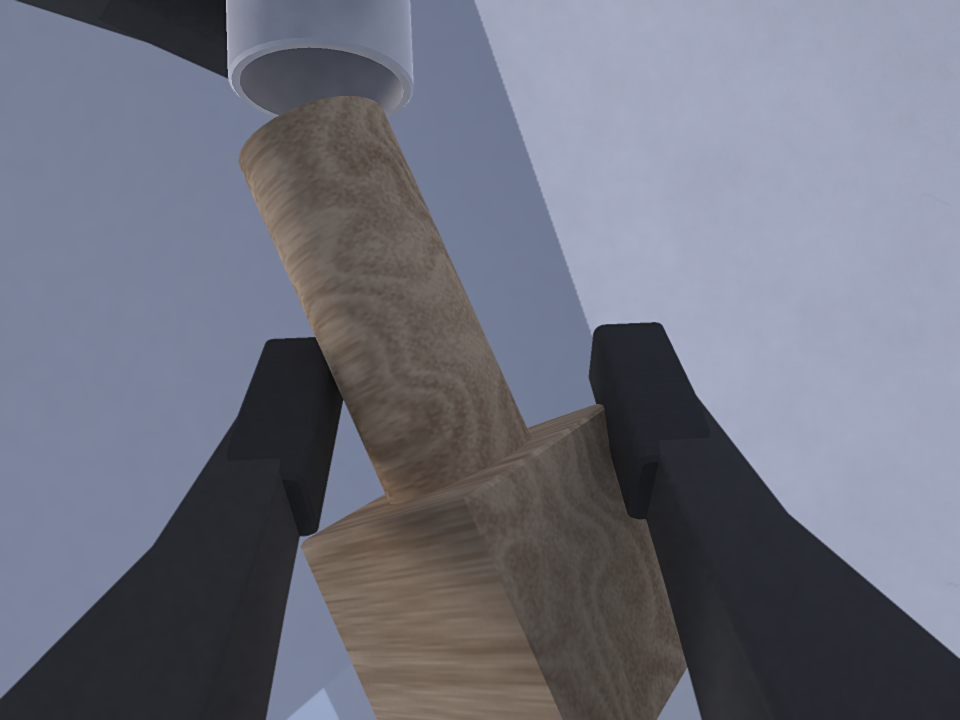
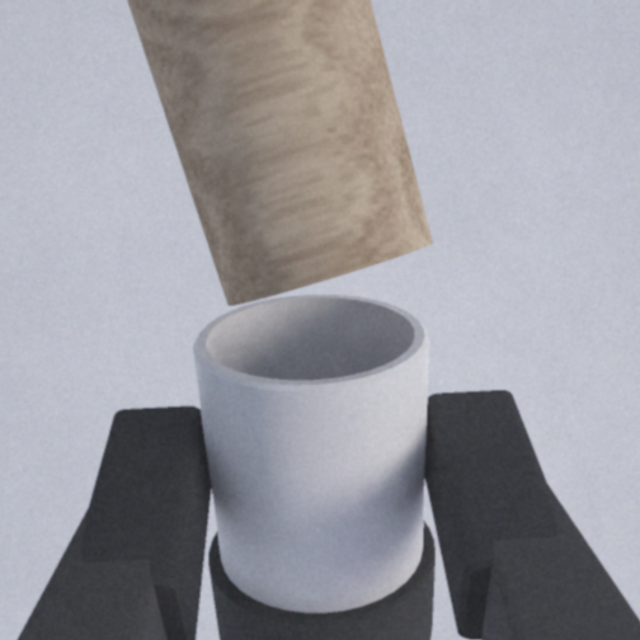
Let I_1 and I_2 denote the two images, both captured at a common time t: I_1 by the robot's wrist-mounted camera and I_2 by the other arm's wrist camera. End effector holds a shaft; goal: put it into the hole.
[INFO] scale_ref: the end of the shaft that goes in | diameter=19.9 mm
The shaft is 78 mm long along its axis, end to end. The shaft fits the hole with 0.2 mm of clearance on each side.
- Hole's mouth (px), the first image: (324, 90)
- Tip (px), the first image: (313, 141)
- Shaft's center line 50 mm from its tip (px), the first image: (471, 493)
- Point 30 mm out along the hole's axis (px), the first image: (332, 322)
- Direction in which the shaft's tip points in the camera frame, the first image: [-0.41, -0.91, 0.02]
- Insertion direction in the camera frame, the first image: [-0.05, -1.00, 0.05]
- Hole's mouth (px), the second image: (310, 334)
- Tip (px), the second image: (329, 274)
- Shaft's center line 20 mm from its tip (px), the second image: (263, 48)
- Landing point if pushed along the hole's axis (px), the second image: (331, 335)
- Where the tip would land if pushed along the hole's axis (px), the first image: (312, 95)
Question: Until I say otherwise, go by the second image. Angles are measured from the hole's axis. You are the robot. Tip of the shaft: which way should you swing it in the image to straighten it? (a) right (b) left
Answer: b
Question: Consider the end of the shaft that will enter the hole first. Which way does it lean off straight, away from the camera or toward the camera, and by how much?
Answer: Toward the camera, 16°
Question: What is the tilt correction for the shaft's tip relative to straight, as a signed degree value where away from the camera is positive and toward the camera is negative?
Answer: +16°
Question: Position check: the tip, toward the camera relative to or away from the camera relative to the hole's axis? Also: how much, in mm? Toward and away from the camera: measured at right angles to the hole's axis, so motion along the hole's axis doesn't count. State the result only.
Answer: Toward, 0.5 mm
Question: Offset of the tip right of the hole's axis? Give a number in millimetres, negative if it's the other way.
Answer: 2.1
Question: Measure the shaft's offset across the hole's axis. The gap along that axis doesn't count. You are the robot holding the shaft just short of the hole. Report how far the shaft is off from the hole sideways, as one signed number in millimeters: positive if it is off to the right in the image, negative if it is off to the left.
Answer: +2.1 mm
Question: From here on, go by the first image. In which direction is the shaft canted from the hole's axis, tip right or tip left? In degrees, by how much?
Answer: Left, 21°
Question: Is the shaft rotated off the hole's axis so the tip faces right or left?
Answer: Left
